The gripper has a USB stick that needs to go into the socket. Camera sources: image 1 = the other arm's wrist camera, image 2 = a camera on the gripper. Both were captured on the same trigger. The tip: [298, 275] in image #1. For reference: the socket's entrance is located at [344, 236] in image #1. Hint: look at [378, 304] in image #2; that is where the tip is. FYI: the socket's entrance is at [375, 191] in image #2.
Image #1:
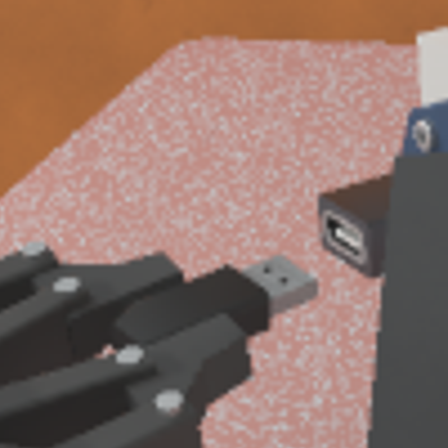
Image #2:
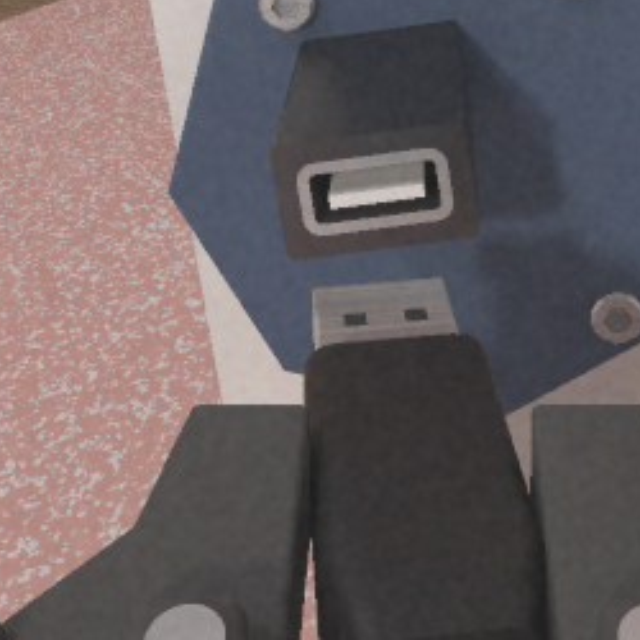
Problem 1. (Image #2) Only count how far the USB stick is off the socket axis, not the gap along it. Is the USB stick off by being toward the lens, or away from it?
Away from the lens, 5.0 mm.
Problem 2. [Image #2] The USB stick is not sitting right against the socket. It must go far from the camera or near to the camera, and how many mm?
Near to the camera, by 5.0 mm.
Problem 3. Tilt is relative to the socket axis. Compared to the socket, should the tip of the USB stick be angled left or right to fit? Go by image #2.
Right.
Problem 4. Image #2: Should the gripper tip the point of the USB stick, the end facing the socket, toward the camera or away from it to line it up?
Toward the camera
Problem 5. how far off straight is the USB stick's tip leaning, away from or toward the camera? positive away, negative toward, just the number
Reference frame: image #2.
+2°
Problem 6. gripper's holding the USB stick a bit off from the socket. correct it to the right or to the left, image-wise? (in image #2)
to the left
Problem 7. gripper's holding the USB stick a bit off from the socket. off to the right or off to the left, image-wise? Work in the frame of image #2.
to the right
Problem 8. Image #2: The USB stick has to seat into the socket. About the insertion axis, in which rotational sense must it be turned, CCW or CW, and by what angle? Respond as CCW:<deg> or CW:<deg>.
CCW:8
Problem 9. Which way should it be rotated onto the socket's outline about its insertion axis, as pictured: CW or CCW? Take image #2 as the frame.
CCW
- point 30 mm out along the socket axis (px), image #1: [208, 279]
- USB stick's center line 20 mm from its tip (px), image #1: [215, 311]
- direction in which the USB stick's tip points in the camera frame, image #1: [0.73, -0.32, 0.60]
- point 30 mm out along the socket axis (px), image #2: [355, 391]
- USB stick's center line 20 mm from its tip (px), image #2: [406, 456]
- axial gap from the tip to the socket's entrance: 10.9 mm
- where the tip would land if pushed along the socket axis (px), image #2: [383, 239]
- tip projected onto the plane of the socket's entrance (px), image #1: [346, 259]
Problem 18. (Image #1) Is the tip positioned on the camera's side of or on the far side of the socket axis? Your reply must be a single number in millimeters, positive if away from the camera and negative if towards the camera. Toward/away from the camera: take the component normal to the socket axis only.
2.4
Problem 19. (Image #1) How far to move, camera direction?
2.4 mm toward the camera.
